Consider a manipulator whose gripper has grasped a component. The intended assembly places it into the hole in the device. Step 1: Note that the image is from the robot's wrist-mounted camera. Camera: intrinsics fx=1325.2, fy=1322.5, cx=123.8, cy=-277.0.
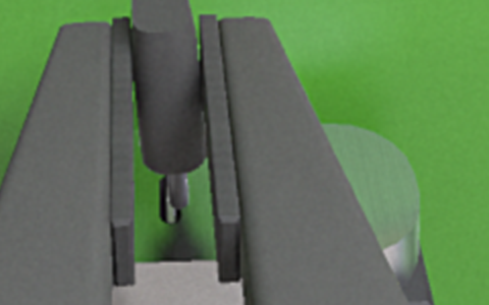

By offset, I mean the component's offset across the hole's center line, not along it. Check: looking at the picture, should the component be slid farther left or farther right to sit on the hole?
Farther left
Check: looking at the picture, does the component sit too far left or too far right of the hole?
Too far right
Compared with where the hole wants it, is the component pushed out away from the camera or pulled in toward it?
Pulled in
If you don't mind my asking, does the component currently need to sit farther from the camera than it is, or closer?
farther
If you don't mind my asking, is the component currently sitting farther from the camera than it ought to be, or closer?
closer
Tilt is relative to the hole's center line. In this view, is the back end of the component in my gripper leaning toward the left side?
Yes
